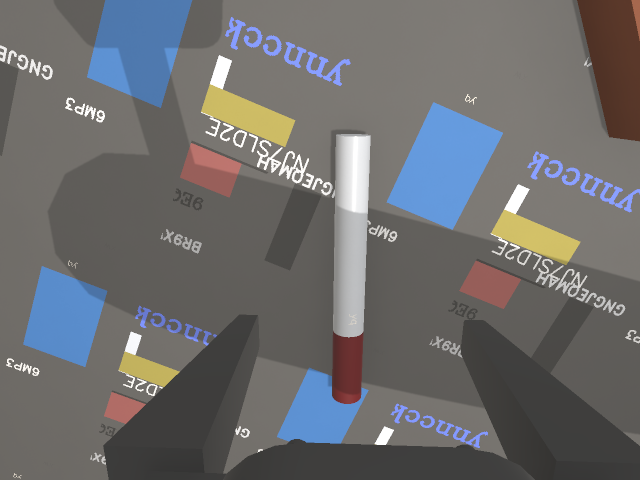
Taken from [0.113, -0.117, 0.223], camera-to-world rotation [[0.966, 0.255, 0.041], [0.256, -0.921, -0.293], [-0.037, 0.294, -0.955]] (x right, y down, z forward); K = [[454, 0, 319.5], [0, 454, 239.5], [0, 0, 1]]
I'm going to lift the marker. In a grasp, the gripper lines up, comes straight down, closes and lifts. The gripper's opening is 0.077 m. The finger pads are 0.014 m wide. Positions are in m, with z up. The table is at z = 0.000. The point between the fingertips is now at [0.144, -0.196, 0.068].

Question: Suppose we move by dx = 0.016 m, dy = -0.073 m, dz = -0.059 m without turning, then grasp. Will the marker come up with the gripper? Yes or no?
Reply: Yes

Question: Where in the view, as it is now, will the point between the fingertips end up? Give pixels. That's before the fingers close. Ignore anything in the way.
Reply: [345, 401]

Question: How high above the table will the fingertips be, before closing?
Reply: 0.009 m
